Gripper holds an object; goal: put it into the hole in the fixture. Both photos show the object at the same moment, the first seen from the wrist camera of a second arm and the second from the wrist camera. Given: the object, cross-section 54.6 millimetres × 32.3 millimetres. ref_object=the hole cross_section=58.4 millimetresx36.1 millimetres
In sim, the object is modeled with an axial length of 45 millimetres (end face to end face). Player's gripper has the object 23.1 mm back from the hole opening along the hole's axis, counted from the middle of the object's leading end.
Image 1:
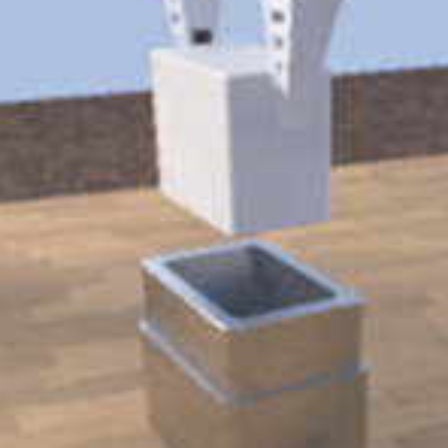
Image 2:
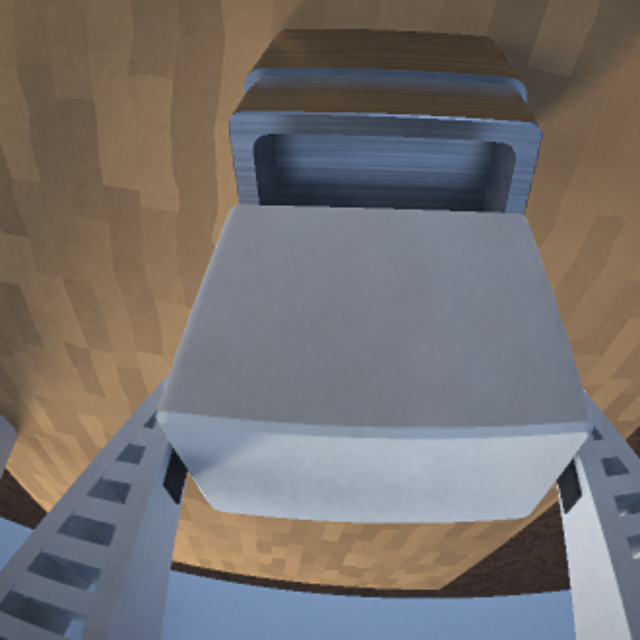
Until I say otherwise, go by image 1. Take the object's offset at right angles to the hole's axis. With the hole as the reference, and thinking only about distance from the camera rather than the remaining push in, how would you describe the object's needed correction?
Closer to the camera
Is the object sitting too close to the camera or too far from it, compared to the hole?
Too far
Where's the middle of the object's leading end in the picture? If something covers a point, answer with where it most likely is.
[242, 206]
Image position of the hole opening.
[246, 278]
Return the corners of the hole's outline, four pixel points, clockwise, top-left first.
[157, 262], [255, 243], [343, 296], [235, 320]
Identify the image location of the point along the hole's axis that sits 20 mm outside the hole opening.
[243, 217]
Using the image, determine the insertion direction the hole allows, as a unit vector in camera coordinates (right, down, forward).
[0.02, 0.90, 0.43]
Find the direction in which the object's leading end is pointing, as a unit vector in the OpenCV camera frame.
[0.02, 0.90, 0.43]
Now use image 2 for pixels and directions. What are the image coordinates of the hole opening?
[382, 205]
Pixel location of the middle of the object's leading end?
[376, 272]
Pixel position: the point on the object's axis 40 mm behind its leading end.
[373, 459]
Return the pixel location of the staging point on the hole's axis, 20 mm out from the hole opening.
[382, 262]
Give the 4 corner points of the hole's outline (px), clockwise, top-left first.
[251, 134], [519, 143], [492, 266], [266, 259]
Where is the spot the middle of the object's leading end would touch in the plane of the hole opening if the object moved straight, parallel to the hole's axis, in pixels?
[378, 205]
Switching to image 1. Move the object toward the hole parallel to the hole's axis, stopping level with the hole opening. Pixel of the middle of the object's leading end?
[244, 277]
